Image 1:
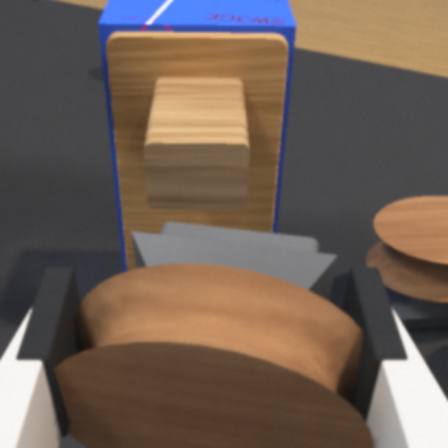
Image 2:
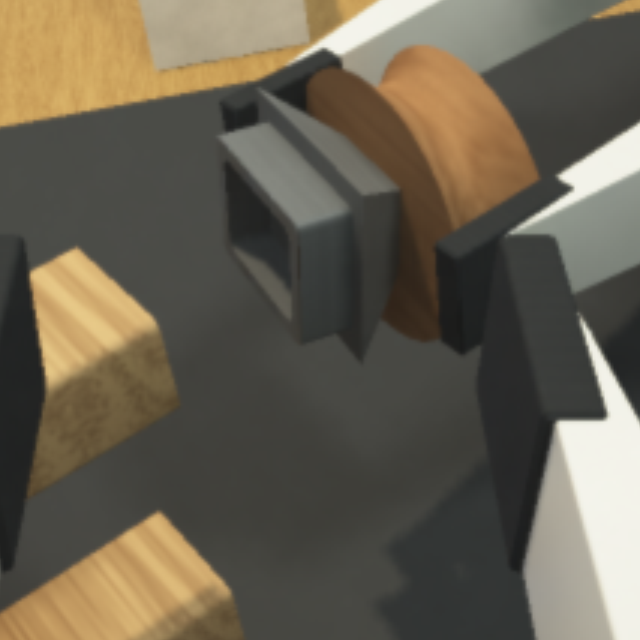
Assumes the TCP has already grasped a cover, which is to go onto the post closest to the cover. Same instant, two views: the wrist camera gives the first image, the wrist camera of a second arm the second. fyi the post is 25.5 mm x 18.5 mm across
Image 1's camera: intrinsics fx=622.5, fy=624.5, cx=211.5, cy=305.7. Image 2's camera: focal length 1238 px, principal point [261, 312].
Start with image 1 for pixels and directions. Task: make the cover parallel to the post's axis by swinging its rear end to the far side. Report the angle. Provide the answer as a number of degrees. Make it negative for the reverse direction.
-6.3

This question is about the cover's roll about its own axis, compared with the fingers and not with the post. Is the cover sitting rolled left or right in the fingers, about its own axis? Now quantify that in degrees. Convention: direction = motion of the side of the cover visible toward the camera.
0.6 deg left

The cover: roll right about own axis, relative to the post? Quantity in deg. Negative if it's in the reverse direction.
-0.7

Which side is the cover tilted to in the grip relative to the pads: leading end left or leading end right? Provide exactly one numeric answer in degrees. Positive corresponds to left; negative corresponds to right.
-10.5

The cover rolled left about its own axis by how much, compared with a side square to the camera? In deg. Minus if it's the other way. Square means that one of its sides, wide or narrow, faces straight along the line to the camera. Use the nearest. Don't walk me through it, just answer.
7.9

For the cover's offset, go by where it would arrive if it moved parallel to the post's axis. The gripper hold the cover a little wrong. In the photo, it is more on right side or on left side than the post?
Right side

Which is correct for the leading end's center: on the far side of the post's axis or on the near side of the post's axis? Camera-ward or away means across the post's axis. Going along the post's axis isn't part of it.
Far side

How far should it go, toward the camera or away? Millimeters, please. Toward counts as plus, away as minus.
+6.2 mm
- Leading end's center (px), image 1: [238, 273]
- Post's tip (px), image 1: [196, 178]
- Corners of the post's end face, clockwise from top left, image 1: [143, 142], [250, 143], [246, 210], [147, 209]
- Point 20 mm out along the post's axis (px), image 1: [195, 222]
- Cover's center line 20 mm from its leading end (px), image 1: [222, 344]
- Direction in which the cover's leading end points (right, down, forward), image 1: [0.18, -0.72, 0.67]
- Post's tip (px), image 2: [126, 326]
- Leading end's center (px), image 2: [257, 239]
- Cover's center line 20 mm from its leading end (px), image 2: [361, 207]
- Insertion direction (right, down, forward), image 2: [-0.80, 0.48, -0.36]
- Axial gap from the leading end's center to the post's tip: 30.6 mm
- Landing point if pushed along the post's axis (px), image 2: [105, 325]
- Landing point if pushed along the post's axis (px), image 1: [234, 199]
